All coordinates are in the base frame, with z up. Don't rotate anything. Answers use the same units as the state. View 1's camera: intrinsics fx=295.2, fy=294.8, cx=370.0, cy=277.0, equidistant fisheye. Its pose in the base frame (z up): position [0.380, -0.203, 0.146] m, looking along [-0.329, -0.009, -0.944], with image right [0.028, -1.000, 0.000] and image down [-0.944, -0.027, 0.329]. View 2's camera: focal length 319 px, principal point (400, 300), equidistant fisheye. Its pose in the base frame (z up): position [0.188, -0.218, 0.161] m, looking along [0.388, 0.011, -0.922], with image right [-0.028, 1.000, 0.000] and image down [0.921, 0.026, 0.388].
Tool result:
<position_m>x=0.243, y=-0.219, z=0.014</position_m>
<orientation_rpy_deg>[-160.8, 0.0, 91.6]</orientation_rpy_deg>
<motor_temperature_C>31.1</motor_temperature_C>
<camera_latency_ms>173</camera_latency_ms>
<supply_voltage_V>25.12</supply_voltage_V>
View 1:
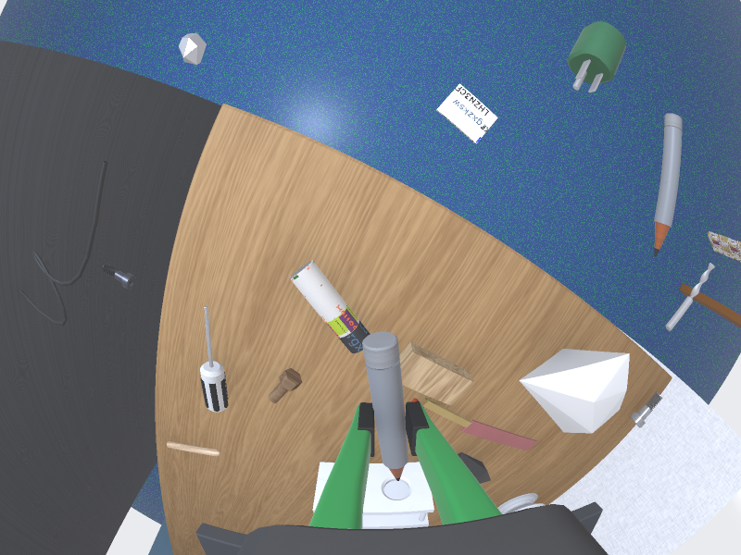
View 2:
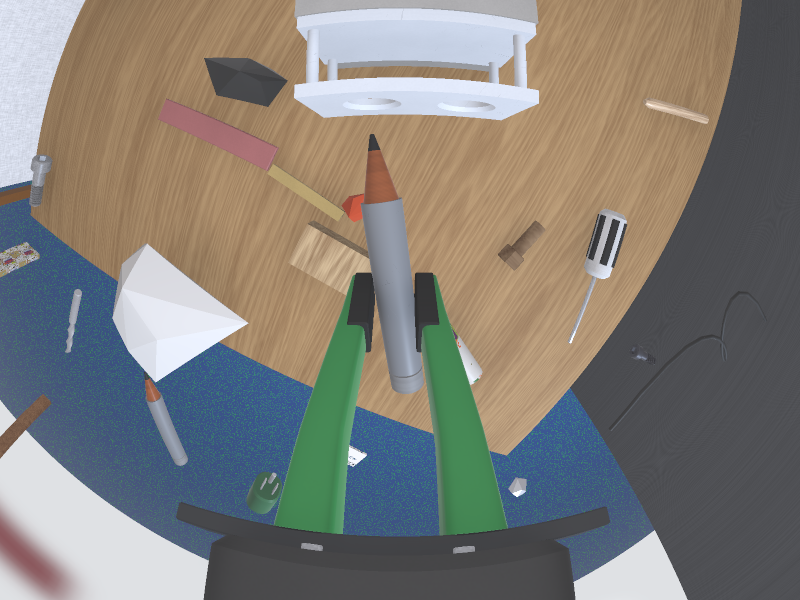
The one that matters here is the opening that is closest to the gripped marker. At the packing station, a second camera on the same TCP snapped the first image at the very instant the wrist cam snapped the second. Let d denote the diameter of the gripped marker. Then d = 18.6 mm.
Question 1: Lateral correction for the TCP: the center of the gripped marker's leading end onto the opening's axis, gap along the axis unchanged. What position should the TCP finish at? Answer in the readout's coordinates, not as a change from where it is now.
x=0.243, y=-0.219, z=0.013

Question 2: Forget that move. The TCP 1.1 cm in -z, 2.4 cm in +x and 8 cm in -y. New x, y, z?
x=0.267, y=-0.299, z=0.003
